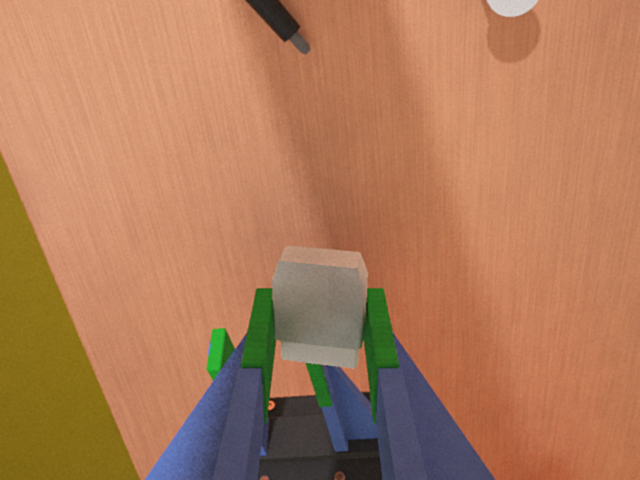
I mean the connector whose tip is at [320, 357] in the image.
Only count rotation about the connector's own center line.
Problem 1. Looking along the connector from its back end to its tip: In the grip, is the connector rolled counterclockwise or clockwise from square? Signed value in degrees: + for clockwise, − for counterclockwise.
10
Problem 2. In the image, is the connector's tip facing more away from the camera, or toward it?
away
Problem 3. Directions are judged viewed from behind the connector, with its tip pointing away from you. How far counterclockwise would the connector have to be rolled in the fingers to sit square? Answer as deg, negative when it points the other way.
10
